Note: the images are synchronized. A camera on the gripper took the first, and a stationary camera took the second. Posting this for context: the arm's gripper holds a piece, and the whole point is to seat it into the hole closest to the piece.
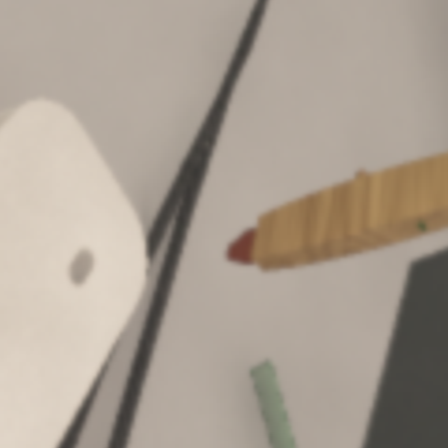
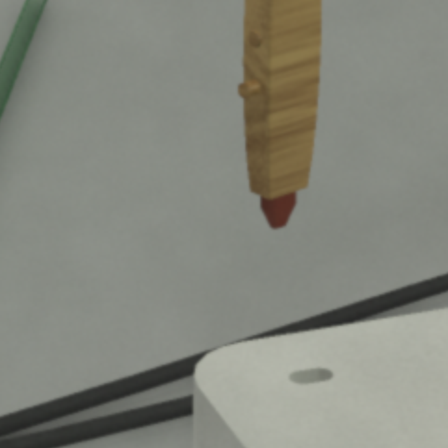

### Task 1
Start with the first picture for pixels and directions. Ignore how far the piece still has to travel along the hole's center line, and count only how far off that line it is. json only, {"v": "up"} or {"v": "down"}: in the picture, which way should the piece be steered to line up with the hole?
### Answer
{"v": "up"}
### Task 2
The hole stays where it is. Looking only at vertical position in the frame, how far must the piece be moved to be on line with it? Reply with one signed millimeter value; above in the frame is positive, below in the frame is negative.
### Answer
+5.3 mm
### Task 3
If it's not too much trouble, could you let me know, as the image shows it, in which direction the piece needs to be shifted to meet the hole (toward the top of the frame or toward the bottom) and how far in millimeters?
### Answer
Toward the top of the frame, 5.3 mm
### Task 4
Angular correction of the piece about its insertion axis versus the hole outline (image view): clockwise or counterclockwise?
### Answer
clockwise
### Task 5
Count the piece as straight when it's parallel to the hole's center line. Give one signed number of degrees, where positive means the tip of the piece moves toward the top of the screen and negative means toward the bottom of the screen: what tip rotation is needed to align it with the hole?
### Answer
-2.7
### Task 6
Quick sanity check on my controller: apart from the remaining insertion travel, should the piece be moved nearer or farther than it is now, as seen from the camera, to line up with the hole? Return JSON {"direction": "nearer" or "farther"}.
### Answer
{"direction": "nearer"}
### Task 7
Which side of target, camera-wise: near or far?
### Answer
Far.
